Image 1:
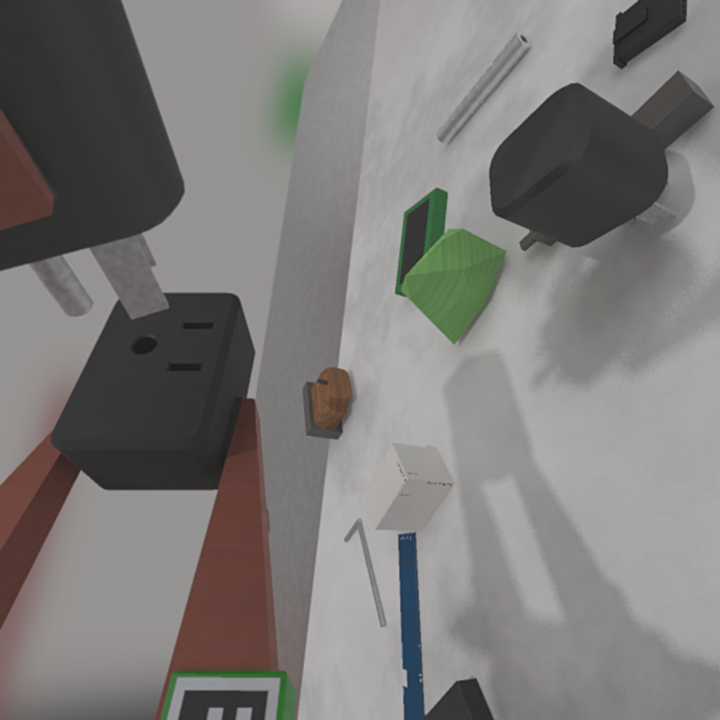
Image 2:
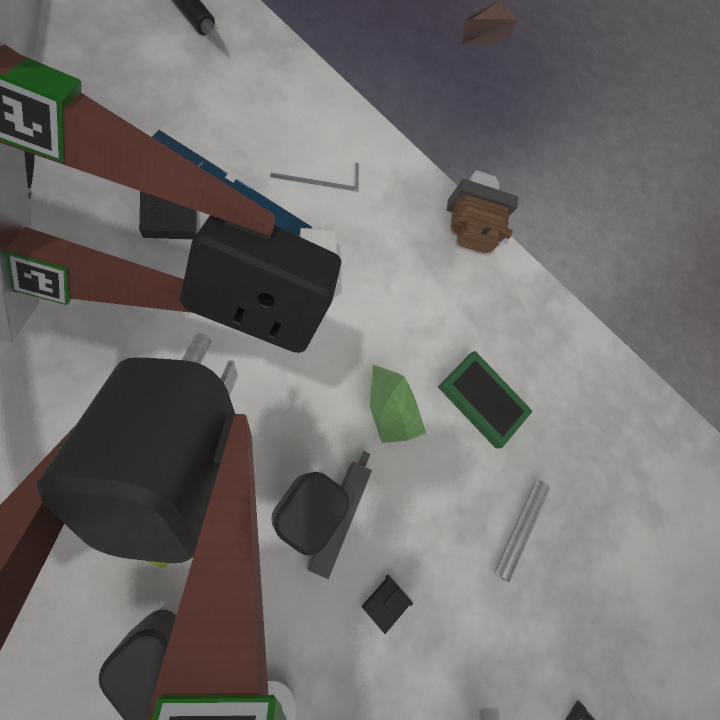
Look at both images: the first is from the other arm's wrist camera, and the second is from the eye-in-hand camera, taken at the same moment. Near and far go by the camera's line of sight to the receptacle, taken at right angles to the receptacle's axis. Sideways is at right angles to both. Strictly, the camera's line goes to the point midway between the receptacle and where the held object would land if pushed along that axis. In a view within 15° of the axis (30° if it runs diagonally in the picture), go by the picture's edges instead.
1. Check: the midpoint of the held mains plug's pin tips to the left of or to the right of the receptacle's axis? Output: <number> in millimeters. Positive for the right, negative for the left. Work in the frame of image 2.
-9.2
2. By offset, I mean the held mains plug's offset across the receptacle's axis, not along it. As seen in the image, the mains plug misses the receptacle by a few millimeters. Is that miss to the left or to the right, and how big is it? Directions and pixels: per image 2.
To the left, 9.2 mm
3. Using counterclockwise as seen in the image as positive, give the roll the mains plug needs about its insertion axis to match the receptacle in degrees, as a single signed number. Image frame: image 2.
-25.6
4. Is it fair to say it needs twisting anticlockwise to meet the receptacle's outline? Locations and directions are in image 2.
No
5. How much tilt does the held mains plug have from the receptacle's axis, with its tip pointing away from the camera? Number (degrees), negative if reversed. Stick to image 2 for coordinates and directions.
0.5
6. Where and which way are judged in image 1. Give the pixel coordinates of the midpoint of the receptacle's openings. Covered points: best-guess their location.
(169, 344)
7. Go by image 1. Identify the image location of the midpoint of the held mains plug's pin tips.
(115, 298)
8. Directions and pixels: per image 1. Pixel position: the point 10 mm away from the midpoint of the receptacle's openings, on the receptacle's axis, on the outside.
(153, 313)
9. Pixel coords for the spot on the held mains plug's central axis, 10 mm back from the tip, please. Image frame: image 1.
(87, 253)
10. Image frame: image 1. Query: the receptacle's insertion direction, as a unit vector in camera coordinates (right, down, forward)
[0.00, 0.63, 0.78]
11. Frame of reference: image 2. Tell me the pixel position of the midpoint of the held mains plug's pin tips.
(208, 353)
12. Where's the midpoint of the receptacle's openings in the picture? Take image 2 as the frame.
(261, 312)
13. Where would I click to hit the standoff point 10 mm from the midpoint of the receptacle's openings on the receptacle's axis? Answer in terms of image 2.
(252, 333)
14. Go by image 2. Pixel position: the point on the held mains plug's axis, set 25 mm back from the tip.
(174, 422)
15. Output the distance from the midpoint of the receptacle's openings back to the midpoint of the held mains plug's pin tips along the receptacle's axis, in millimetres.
23.3 mm
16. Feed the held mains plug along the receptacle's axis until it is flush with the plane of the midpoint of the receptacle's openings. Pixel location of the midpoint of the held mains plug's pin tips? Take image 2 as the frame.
(233, 303)
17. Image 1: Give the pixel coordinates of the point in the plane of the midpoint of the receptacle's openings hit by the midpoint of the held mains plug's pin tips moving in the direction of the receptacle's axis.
(161, 376)
